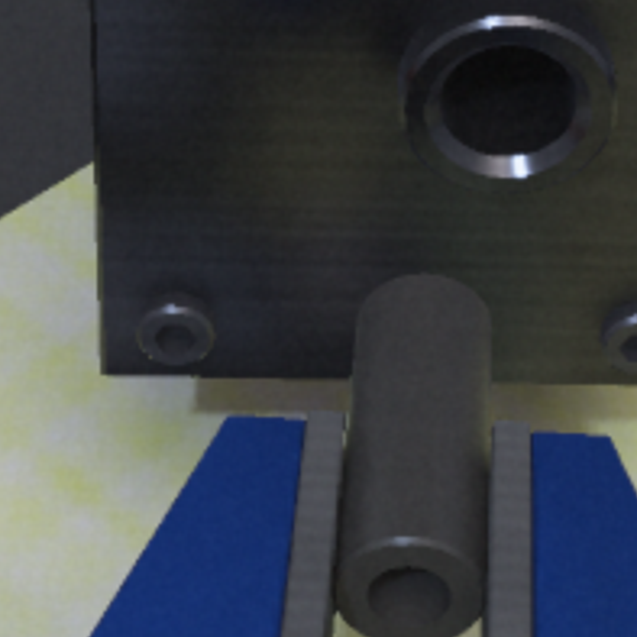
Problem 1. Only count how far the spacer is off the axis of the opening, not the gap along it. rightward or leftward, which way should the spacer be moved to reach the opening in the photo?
rightward
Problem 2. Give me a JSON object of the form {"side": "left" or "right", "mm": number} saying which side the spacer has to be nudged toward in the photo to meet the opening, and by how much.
{"side": "right", "mm": 5.8}
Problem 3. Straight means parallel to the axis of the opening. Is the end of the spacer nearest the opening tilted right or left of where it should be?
right
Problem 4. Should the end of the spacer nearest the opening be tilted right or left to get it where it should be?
left
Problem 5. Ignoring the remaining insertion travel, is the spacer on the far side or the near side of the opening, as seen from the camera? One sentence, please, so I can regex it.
It is on the far side.
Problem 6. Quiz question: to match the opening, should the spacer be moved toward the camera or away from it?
Toward it
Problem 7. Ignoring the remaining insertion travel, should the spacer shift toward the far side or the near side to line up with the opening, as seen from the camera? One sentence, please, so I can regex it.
It should shift toward the near side.
